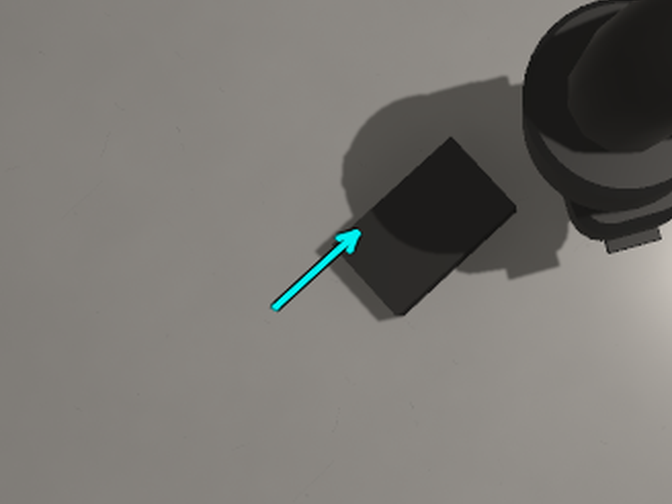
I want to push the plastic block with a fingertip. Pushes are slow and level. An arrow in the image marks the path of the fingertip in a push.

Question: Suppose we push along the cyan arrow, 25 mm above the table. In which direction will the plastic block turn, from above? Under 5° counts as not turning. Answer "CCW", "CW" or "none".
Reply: CW
